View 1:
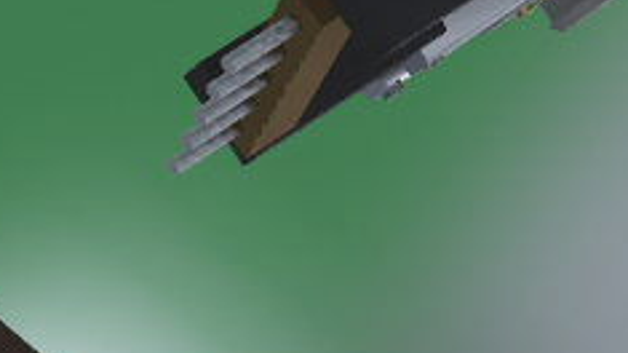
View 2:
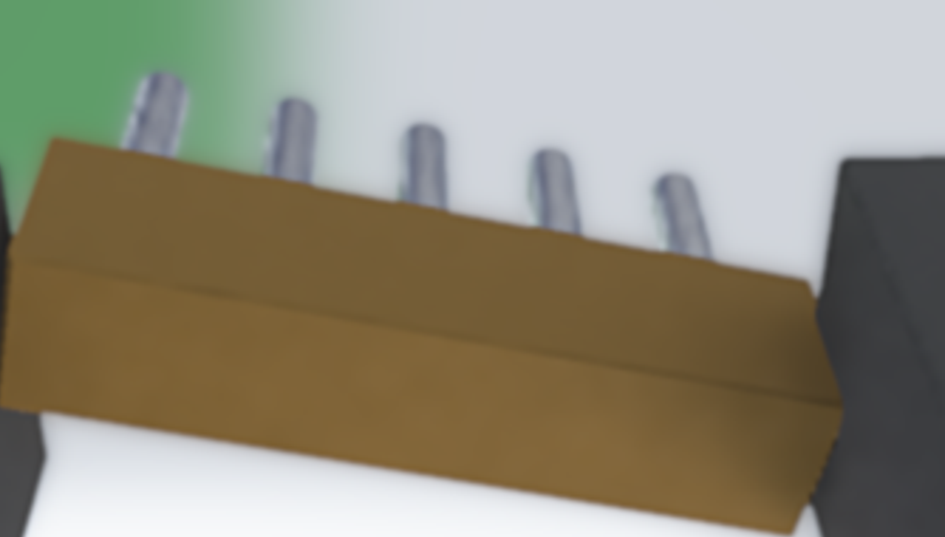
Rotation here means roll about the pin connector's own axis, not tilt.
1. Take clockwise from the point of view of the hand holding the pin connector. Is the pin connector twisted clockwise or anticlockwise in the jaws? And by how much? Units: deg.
Clockwise, 13°

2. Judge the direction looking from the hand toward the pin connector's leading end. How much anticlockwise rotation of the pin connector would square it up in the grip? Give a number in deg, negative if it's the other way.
13

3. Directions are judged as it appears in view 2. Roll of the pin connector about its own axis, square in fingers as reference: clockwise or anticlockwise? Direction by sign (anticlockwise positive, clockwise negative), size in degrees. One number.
-13

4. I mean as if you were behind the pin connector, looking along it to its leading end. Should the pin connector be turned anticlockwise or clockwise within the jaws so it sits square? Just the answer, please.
Anticlockwise
